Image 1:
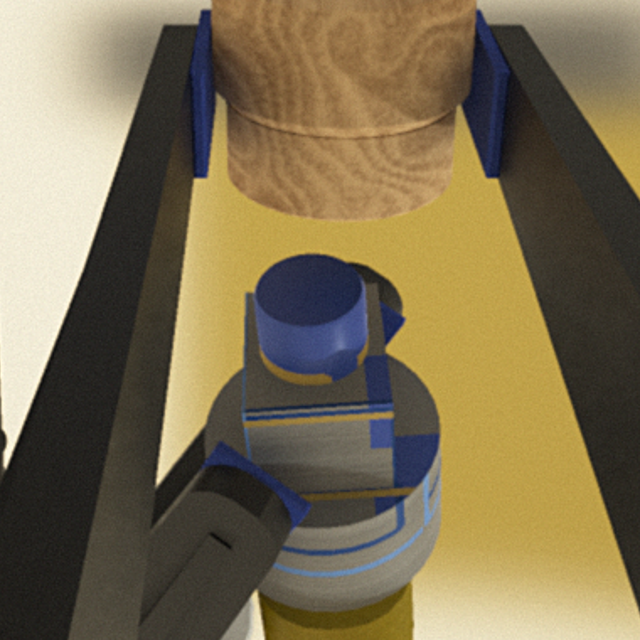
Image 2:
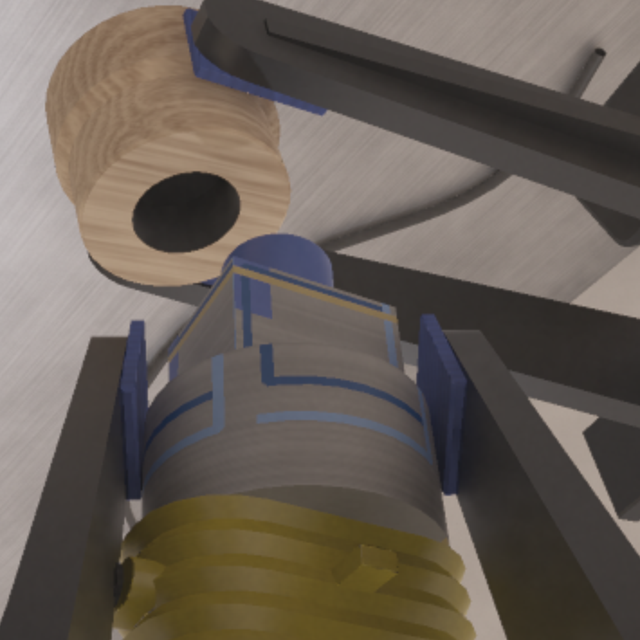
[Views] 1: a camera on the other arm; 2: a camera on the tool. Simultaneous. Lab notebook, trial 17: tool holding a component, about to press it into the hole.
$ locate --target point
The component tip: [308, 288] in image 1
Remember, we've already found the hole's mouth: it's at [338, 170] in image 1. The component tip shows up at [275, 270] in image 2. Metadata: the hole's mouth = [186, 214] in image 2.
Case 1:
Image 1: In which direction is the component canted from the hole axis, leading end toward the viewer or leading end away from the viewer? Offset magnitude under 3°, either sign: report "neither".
Toward

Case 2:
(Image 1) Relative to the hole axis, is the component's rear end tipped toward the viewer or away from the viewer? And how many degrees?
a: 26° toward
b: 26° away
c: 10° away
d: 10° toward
c

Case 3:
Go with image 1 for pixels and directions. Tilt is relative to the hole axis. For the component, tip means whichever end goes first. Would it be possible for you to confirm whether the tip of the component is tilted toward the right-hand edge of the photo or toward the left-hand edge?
It is tilted toward the left-hand edge.

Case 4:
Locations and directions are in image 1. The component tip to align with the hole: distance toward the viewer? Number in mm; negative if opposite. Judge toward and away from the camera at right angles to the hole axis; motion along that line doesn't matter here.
-7.9

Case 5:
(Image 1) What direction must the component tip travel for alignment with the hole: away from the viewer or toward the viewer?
Away
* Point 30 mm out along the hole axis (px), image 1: [334, 379]
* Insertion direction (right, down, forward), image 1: [0.00, -0.94, -0.34]
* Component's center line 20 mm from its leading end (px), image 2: [284, 406]
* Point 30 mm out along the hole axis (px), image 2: [240, 405]
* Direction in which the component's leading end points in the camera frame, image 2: [-0.01, -0.80, 0.60]
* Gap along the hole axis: 11.6 mm
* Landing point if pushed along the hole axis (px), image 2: [253, 203]
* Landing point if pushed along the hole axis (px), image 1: [309, 199]
